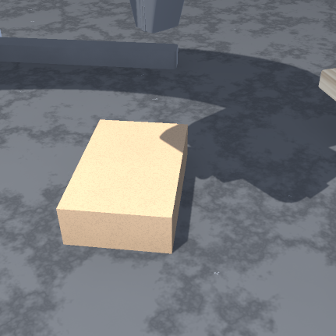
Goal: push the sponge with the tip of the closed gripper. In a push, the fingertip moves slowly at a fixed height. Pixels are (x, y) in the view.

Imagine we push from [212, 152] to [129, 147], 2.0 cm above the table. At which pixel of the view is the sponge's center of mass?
[131, 178]

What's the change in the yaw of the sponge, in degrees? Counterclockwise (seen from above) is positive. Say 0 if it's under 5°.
38
